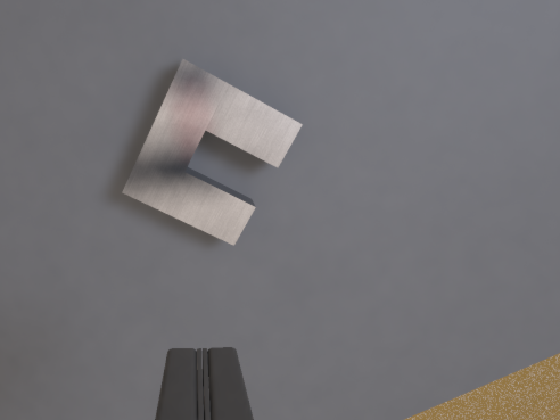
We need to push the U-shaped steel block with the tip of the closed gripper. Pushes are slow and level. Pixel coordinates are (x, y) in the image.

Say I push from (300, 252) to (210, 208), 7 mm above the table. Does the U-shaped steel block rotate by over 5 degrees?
Yes
